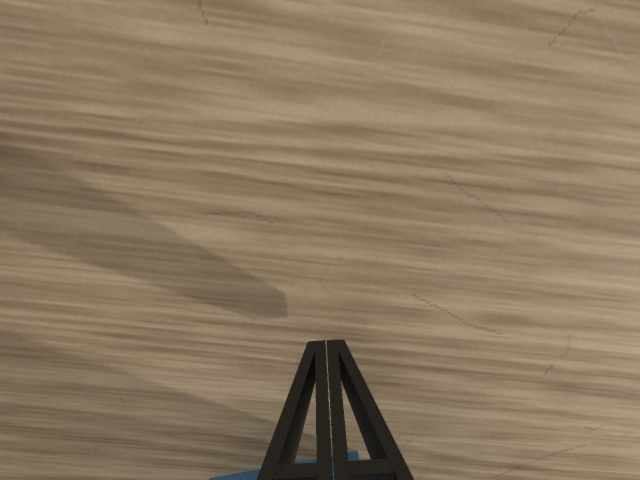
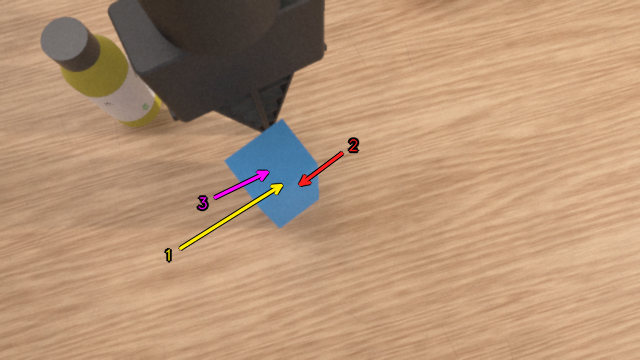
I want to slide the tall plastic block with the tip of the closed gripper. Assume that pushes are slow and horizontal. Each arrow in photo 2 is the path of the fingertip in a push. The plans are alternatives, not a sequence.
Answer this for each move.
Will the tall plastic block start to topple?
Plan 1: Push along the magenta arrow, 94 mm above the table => Yes.
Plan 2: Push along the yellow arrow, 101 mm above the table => Yes.
